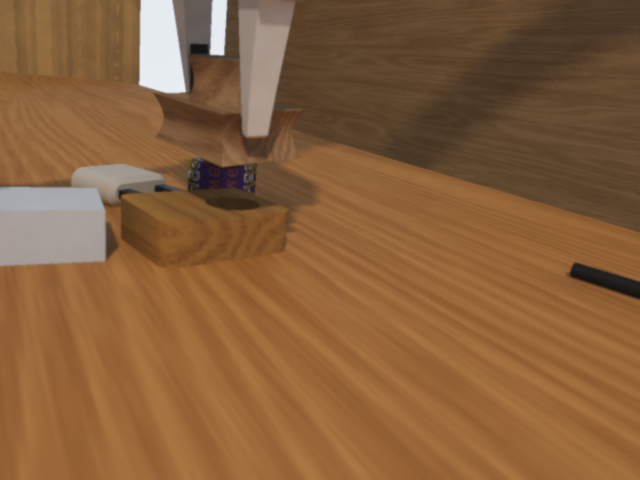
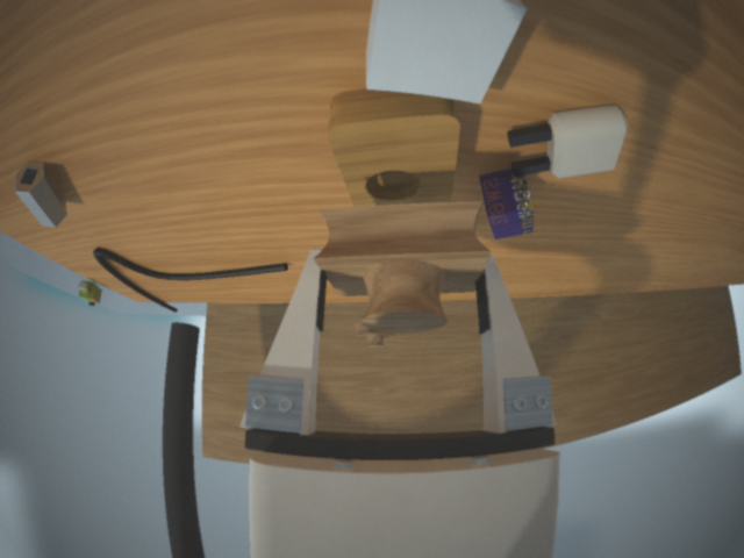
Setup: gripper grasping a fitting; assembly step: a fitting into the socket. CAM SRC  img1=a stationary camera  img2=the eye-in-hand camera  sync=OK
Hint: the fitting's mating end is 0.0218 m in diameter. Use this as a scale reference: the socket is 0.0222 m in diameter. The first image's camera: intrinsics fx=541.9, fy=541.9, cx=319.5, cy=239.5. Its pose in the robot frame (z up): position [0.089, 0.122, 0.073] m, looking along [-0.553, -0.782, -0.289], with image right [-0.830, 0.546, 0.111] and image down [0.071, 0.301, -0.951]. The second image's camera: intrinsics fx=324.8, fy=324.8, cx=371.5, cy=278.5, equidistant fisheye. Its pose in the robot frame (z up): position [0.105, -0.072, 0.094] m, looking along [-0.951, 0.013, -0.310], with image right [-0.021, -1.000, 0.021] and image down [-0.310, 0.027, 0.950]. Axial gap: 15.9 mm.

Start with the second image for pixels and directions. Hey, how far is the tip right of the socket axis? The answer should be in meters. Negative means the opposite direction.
0.003

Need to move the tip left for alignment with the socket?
yes

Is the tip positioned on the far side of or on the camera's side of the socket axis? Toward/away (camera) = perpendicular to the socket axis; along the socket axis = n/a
camera's side

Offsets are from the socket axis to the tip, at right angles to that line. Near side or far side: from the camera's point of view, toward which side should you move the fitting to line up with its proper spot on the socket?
Far side
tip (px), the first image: [225, 164]
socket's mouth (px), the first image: [232, 203]
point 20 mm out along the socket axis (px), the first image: [235, 155]
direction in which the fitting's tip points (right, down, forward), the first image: [-0.07, 0.93, 0.36]
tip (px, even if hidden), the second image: [402, 216]
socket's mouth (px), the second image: [392, 186]
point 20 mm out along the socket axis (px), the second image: [395, 229]
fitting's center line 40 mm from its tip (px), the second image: [404, 317]
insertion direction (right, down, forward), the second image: [-0.02, -0.95, 0.31]
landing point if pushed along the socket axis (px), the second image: [400, 182]
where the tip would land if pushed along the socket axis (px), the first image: [223, 201]

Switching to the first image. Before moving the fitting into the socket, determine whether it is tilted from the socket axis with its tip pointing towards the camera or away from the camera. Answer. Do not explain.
away

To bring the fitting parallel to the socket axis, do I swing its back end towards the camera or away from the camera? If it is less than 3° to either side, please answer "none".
away
